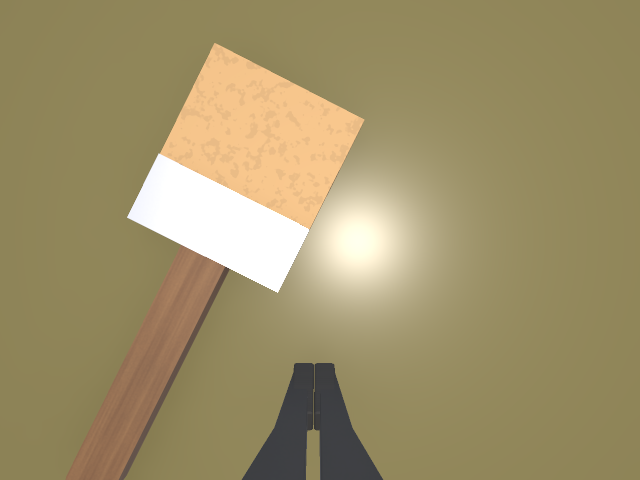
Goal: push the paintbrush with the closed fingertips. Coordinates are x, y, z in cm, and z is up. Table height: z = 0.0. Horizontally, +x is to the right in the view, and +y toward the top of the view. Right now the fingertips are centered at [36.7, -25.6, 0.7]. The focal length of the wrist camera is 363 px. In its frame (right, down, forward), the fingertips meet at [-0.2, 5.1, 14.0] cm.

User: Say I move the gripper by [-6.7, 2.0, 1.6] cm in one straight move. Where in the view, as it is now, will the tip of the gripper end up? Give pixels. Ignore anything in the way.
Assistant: [116, 332]

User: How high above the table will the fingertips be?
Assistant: 2.3 cm

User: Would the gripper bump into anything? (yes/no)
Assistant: no

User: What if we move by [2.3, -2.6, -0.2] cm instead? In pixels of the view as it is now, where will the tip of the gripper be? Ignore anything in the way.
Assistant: [371, 433]

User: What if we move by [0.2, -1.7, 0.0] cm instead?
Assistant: [319, 414]

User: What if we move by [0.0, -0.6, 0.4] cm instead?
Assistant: [314, 390]
